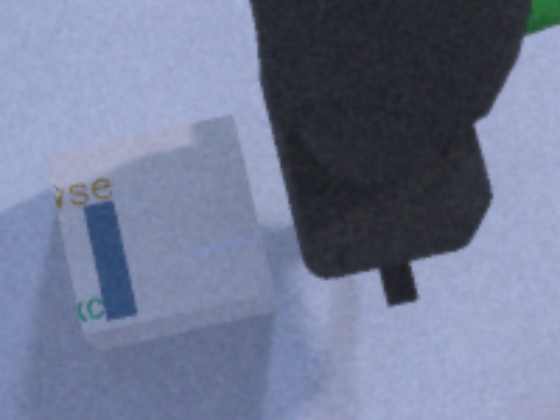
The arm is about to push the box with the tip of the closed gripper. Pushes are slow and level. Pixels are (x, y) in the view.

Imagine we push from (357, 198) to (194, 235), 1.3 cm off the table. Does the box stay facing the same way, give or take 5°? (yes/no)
yes
